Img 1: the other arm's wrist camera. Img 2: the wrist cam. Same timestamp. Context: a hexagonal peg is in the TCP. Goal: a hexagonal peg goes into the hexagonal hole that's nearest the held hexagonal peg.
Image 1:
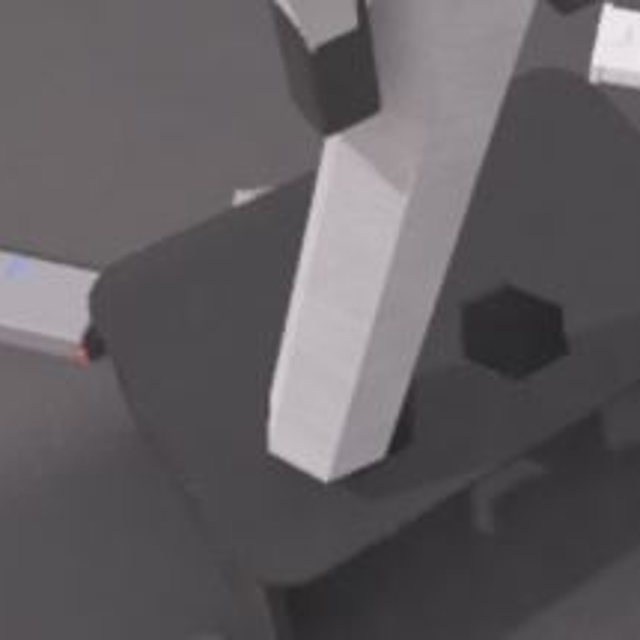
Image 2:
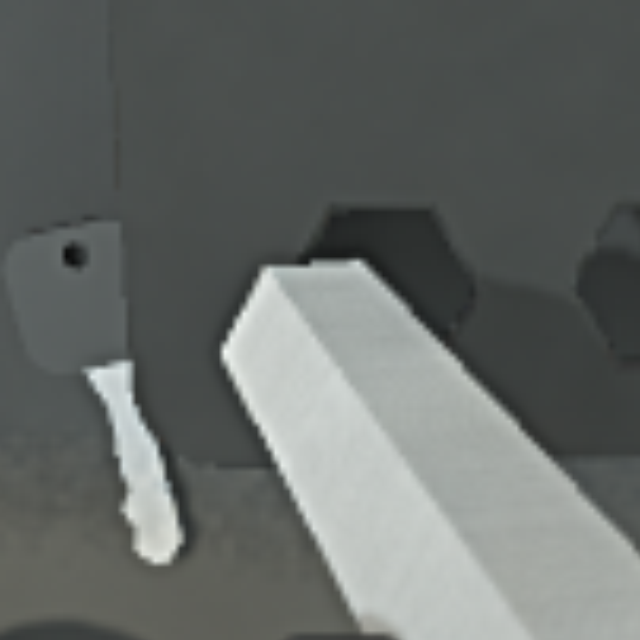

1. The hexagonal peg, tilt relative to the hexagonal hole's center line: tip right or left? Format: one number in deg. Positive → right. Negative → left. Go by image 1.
-12.7
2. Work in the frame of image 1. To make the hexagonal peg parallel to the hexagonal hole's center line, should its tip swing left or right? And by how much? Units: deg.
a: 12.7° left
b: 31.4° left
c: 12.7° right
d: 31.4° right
c
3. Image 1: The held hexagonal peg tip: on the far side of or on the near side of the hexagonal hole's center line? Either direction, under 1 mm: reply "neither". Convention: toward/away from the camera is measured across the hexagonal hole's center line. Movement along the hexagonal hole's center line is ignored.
near side
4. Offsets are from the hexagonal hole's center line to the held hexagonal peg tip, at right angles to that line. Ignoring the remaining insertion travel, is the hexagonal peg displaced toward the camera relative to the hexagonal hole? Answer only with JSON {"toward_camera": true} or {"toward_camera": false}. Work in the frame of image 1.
{"toward_camera": true}
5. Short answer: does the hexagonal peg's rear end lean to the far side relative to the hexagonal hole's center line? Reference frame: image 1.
yes
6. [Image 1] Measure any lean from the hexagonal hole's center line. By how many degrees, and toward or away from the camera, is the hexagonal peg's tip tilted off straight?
4.8 degrees, toward the camera.
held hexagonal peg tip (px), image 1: [326, 426]
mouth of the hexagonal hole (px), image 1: [357, 415]
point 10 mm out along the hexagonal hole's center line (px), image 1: [354, 387]
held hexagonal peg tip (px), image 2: [316, 344]
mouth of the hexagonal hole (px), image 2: [383, 291]
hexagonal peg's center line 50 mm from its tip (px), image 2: [426, 499]
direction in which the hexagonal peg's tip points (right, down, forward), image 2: [-0.31, -0.26, 0.92]
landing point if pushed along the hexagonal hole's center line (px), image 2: [319, 323]
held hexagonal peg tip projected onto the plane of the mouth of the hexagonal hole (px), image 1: [330, 453]
